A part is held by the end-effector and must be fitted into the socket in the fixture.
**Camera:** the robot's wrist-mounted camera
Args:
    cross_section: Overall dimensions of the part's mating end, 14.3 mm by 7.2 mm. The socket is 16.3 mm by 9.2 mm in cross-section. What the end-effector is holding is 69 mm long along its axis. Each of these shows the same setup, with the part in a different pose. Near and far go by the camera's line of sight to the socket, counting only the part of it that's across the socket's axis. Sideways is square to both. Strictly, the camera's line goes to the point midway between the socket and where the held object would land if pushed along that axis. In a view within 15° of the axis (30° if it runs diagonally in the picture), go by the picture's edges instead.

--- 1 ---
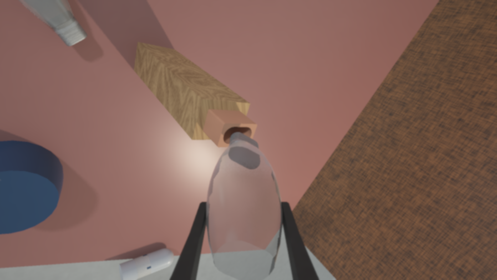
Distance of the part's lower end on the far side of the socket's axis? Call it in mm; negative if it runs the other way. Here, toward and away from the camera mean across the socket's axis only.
1.8

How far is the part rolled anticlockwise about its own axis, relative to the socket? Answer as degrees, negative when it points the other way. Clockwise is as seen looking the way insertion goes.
-14.0

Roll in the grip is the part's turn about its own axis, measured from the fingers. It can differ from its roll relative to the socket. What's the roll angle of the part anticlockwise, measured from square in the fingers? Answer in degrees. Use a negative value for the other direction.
-30.8

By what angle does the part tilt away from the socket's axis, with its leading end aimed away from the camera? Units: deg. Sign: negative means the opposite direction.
30.8
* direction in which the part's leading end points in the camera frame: [0.00, -0.40, 0.92]

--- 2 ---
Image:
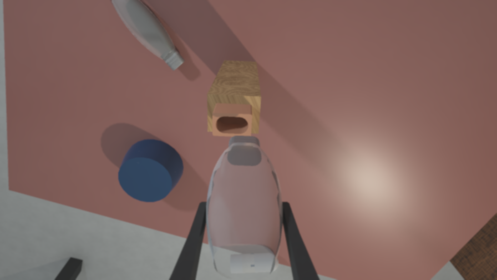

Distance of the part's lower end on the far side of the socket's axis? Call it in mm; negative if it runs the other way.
3.3

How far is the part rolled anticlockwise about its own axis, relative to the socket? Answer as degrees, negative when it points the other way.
-0.4

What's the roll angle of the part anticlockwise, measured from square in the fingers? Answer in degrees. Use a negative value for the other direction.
-2.7

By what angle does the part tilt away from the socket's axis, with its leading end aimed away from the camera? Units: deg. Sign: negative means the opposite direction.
2.1
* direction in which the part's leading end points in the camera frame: [0.00, -0.40, 0.92]

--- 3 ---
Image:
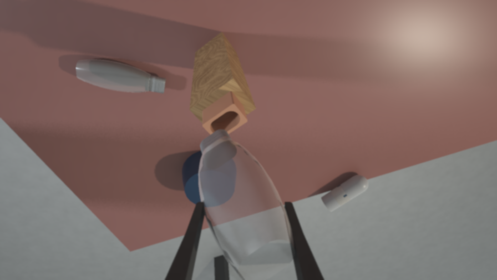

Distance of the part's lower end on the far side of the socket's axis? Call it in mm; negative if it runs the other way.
1.2

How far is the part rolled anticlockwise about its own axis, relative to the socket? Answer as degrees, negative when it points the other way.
-5.2

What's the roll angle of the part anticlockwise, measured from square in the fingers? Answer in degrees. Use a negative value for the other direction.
30.7

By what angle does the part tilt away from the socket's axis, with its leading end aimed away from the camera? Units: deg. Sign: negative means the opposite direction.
7.2
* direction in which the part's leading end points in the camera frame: [-0.28, -0.42, 0.86]

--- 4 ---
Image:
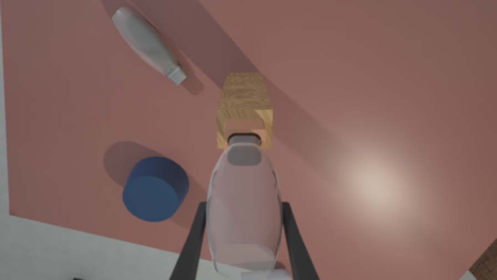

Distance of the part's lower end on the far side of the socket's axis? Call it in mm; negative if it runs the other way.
0.0

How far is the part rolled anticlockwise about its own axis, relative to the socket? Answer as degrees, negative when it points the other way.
0.0

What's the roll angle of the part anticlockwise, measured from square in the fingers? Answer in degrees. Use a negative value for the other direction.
0.0

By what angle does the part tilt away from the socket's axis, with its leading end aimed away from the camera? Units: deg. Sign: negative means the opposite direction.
0.0
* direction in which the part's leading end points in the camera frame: [0.00, -0.40, 0.92]

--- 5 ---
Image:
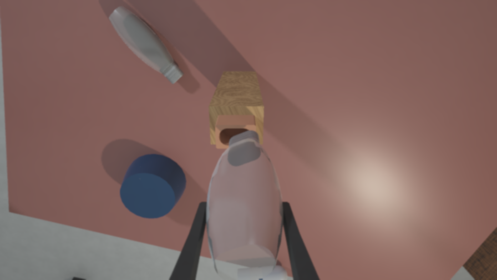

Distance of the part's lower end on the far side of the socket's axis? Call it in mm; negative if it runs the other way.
-1.3

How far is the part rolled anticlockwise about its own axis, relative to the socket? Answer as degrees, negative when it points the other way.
22.6

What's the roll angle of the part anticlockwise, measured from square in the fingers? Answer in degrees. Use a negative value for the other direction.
22.6

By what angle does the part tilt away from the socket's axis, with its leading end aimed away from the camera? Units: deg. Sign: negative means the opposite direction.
-1.8
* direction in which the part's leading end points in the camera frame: [0.00, -0.43, 0.90]
